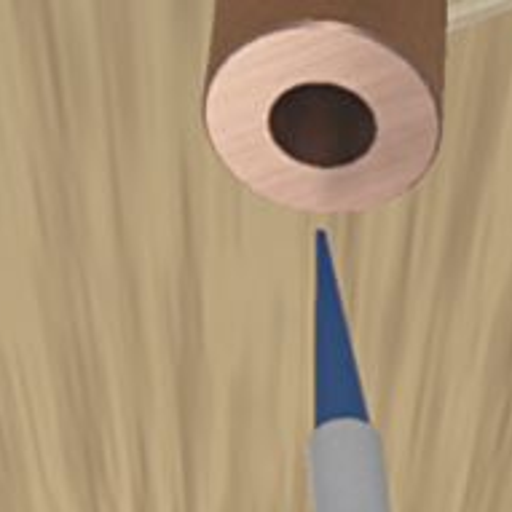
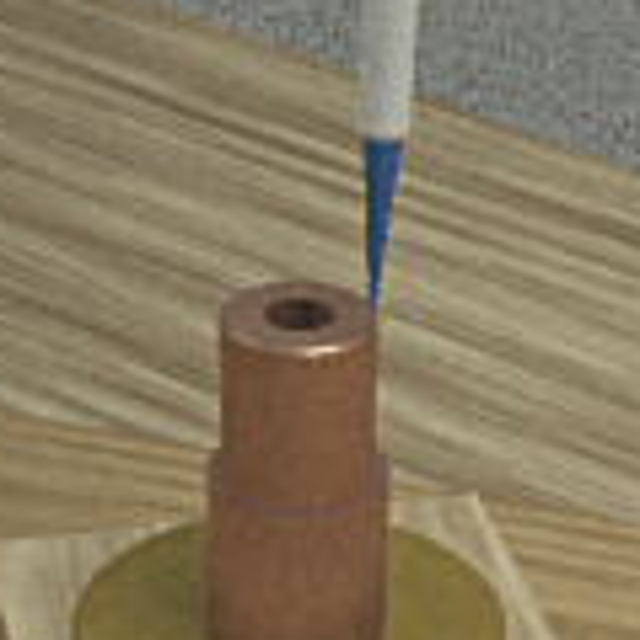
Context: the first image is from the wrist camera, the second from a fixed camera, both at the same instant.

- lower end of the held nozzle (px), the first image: [320, 232]
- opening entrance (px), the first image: [322, 126]
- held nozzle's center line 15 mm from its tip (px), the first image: [334, 359]
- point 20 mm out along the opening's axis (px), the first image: [307, 300]
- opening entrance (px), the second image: [299, 314]
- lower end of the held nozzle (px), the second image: [372, 306]
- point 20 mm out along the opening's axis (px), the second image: [300, 178]
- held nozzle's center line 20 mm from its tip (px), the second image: [381, 162]
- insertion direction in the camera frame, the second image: [-0.08, 0.82, 0.56]
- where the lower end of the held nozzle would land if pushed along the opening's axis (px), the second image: [371, 325]
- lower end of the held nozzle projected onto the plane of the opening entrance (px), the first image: [322, 209]
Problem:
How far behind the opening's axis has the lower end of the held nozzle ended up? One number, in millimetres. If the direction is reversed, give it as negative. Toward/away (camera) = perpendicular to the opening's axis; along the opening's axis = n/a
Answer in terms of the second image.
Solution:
-2.6
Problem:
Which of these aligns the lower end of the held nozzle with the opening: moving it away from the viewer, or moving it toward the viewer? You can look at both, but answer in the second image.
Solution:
away
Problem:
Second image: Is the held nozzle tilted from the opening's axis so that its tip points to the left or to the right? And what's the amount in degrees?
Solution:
2° left
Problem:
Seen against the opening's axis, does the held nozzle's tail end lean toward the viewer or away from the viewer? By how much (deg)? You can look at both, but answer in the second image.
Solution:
8° away
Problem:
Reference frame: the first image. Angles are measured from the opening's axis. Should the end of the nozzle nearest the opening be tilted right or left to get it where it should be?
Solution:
right
